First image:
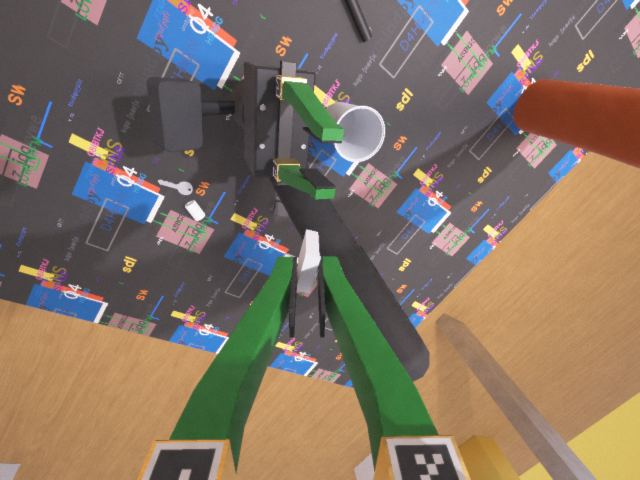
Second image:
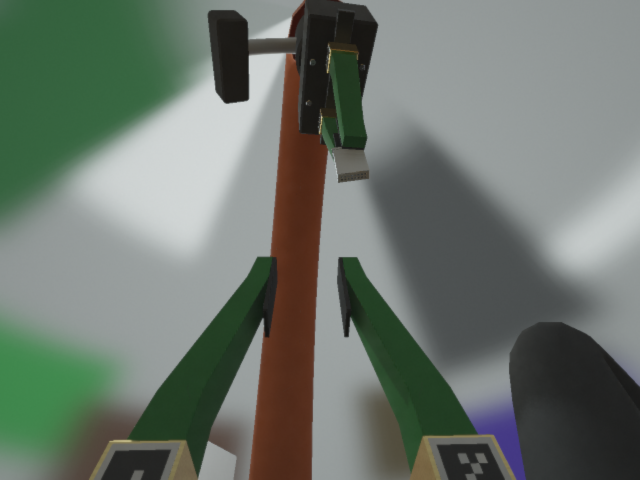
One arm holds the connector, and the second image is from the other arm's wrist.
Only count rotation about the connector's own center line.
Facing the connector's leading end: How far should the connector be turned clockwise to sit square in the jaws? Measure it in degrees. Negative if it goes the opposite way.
13

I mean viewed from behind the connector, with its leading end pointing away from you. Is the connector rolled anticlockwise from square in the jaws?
no

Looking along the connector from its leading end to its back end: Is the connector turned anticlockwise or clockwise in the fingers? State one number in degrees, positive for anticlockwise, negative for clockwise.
13

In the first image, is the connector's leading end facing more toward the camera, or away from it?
away
